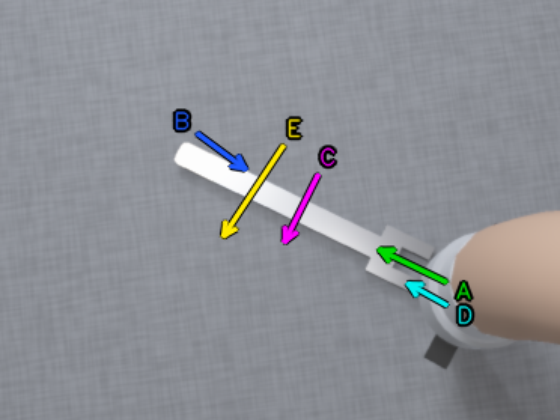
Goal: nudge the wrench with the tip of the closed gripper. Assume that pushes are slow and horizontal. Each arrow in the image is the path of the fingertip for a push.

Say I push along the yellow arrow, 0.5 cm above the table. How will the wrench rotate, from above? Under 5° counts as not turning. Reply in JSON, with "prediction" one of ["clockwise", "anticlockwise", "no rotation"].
{"prediction": "anticlockwise"}
